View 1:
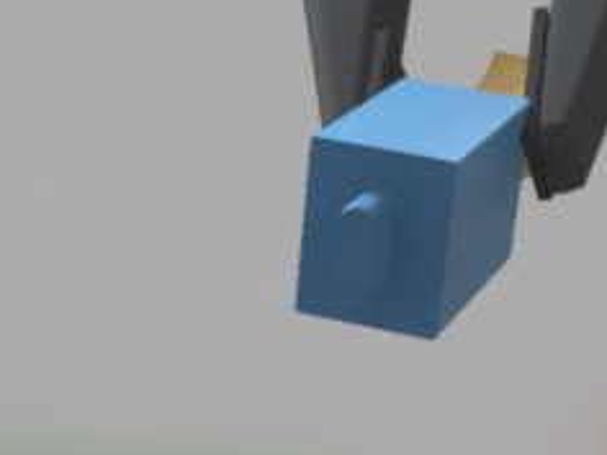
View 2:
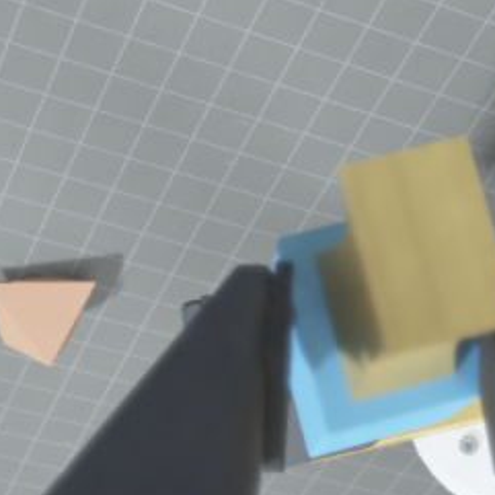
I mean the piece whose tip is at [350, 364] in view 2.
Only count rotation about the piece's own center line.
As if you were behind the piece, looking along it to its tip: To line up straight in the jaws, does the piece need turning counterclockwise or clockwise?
clockwise

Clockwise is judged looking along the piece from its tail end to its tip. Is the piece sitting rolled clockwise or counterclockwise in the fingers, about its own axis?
counterclockwise
